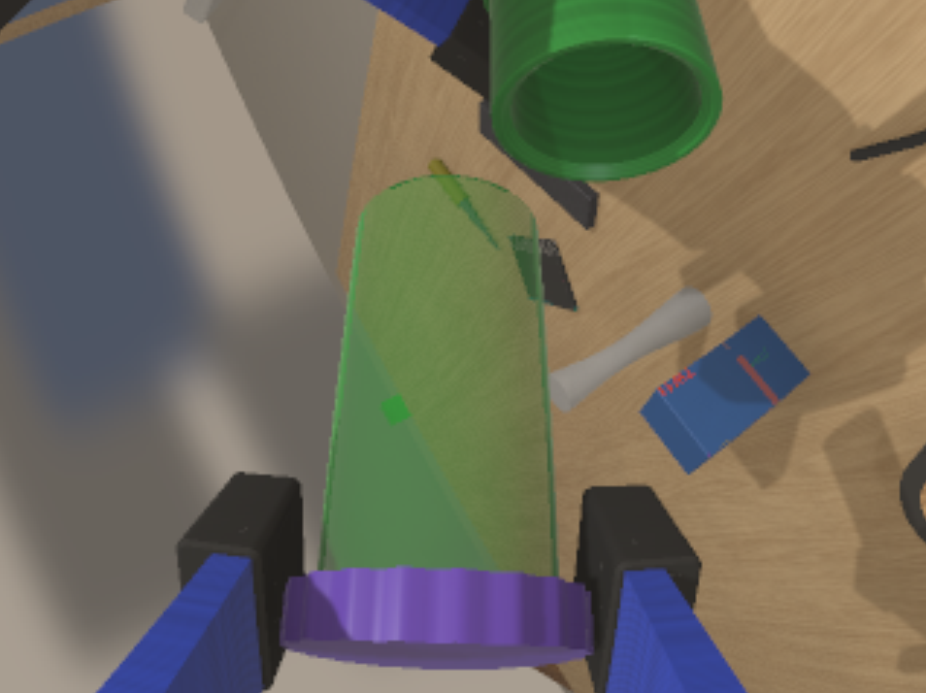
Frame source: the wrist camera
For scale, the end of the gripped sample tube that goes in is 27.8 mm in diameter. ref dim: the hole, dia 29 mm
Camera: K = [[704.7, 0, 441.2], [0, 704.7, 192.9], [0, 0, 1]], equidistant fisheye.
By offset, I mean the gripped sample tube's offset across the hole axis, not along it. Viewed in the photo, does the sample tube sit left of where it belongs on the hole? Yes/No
Yes

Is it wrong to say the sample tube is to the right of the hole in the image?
Yes

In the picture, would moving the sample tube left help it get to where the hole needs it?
No

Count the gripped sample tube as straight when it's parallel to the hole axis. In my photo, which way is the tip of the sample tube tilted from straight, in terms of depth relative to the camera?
Away from the camera

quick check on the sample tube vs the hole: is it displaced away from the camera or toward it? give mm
away from the camera, 11.7 mm

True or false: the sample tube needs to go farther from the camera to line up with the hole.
False

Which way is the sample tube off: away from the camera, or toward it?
away

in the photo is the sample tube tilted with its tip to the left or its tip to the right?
left

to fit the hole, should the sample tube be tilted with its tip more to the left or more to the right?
right
